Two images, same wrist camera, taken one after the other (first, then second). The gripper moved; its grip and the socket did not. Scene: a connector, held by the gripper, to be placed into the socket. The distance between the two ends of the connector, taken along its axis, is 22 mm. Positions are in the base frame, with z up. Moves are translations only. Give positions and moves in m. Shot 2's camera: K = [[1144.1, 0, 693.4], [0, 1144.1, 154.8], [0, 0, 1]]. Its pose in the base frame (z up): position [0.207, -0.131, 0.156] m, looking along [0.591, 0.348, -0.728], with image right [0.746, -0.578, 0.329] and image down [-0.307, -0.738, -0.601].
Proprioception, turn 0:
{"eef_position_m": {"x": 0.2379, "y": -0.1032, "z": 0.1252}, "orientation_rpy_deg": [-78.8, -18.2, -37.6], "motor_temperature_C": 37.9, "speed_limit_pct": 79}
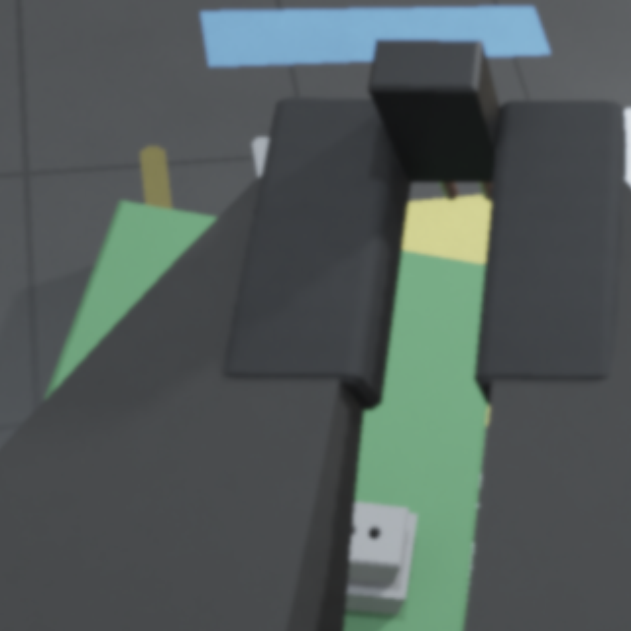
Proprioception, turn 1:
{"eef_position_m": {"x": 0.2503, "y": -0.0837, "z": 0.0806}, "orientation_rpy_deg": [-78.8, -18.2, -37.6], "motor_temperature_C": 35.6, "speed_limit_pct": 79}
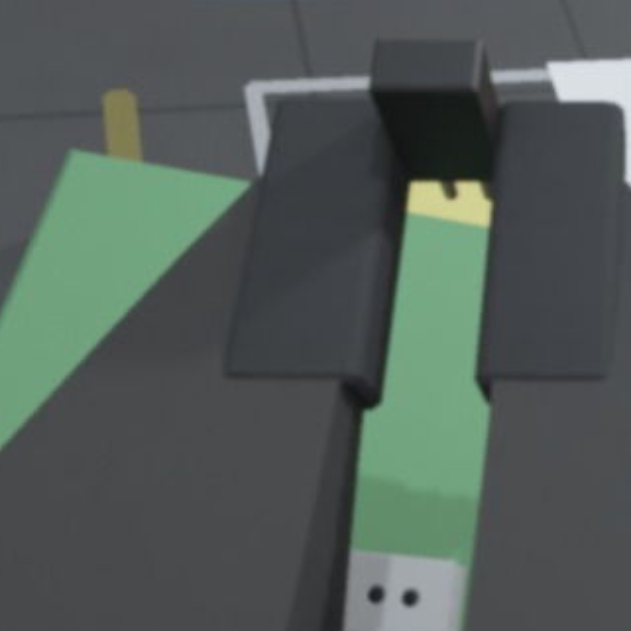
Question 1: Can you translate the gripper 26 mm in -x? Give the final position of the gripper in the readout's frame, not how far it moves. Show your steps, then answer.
Now at {"x": 0.2503, "y": -0.0837, "z": 0.0806}
Move by {"x": -0.0260, "y": 0.0000, "z": 0.0000}
x: 0.2503 - 0.0260 = 0.2243
y: -0.0837 + 0.0000 = -0.0837
z: 0.0806 + 0.0000 = 0.0806
Answer: {"x": 0.2243, "y": -0.0837, "z": 0.0806}
